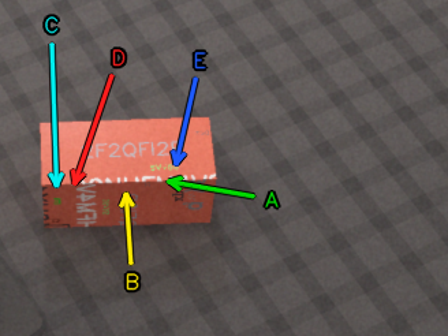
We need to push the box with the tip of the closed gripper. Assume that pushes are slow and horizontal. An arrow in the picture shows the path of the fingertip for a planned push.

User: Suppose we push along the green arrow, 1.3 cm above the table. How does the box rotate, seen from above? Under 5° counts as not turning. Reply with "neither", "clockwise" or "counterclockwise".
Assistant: neither

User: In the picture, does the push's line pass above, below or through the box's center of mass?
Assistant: Through it

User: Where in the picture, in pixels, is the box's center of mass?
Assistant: [125, 173]

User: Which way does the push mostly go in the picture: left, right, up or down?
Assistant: left
